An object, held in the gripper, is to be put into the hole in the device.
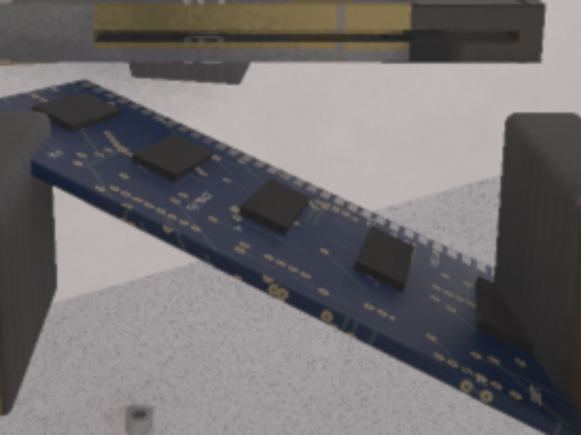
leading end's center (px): (301, 184)
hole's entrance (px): (306, 36)
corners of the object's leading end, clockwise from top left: (94, 82), (544, 290), (539, 301), (90, 92)
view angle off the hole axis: 16.0°
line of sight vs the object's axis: 16.4°
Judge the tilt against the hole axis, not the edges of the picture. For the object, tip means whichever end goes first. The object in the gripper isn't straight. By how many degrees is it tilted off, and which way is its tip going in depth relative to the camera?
15.7°, tip away from the camera
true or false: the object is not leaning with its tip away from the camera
false
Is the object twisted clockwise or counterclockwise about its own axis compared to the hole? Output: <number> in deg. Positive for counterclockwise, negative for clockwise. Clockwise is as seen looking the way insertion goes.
-20.0
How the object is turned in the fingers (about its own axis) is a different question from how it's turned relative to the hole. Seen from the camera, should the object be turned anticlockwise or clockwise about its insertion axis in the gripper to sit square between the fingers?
Anticlockwise
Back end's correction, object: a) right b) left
a
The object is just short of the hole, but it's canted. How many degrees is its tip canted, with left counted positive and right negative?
-12.0°
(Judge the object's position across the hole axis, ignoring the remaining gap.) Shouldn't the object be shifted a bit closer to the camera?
Yes
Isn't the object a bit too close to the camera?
No
